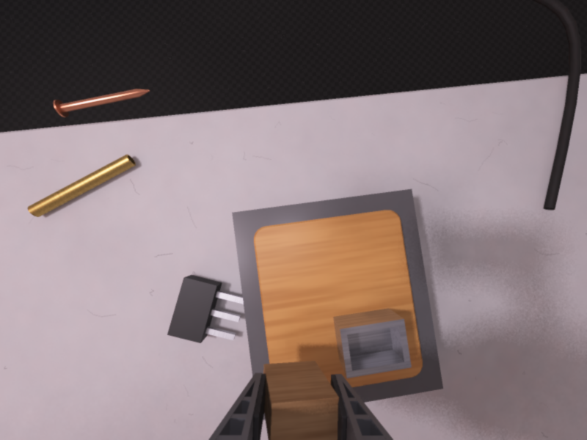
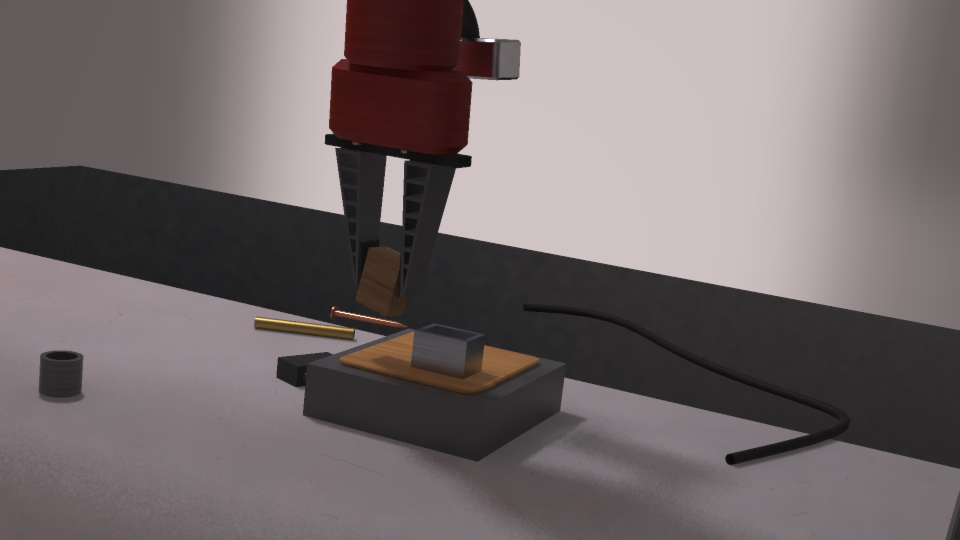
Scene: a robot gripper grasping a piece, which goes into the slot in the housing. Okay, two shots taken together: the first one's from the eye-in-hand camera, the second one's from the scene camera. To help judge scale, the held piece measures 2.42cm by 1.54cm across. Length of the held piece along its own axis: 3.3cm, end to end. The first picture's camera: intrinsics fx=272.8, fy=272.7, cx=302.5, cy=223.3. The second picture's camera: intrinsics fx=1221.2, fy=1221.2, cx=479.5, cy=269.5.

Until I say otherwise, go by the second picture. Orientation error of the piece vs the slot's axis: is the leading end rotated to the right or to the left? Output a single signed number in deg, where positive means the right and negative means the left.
-9

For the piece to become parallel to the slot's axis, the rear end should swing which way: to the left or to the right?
left

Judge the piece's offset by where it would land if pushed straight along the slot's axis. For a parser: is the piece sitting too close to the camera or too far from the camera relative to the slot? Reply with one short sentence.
It is too far from the camera.

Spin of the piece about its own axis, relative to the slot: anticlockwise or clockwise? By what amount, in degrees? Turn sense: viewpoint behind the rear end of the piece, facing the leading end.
10° clockwise

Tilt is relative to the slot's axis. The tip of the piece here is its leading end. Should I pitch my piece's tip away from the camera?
No.

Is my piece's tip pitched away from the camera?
Yes.

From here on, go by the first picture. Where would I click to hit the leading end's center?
x=289, y=379

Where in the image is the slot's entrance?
x=375, y=348

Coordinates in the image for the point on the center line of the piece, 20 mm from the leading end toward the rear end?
x=298, y=403

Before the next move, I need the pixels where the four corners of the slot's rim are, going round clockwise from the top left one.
x=347, y=334, x=398, y=326, x=404, y=362, x=352, y=370

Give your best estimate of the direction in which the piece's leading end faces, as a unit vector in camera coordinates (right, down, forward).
[-0.22, 0.08, 0.97]

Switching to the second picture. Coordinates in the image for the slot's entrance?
x=450, y=332

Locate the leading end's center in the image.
x=379, y=307

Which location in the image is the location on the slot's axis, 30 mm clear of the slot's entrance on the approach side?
x=455, y=280

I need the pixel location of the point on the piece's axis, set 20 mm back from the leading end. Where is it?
x=387, y=275

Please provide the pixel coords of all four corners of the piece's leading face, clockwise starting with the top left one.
x=354, y=300, x=372, y=298, x=403, y=314, x=386, y=317

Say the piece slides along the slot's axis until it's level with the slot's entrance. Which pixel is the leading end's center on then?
x=378, y=318

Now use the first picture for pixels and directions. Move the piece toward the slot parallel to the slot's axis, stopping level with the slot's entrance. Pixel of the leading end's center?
x=289, y=372
